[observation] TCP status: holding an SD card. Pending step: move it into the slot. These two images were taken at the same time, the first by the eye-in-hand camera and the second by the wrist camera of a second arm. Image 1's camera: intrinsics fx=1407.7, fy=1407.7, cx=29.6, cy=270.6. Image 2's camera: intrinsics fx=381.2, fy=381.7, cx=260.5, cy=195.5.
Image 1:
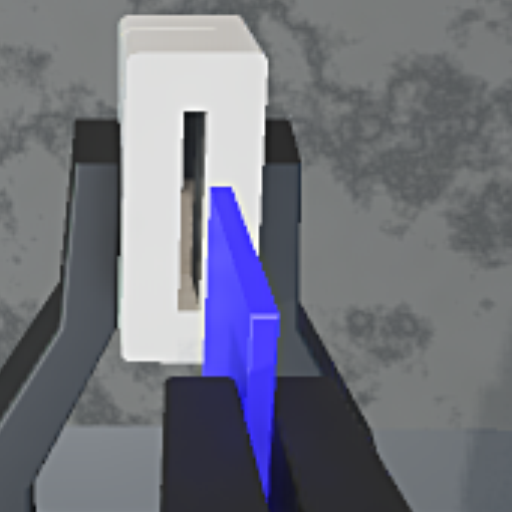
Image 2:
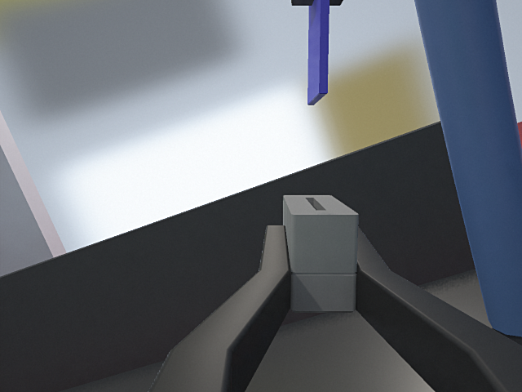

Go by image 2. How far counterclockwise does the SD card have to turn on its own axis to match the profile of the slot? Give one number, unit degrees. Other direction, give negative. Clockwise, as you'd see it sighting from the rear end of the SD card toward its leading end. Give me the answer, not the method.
0.0

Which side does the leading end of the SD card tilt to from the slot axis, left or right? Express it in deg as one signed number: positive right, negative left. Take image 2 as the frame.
0.0

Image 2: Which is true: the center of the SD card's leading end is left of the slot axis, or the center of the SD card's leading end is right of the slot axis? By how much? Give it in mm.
0.0 mm
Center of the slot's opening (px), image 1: (192, 213)
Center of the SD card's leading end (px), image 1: (215, 304)
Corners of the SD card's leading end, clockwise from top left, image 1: (209, 186), (231, 186), (221, 415), (200, 415)
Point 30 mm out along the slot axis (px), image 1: (217, 311)
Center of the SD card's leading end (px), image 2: (316, 100)
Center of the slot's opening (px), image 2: (314, 203)
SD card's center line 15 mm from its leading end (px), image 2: (317, 42)
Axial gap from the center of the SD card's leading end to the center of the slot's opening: 28.2 mm
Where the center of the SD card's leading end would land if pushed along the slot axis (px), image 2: (314, 203)
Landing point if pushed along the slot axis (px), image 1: (192, 213)
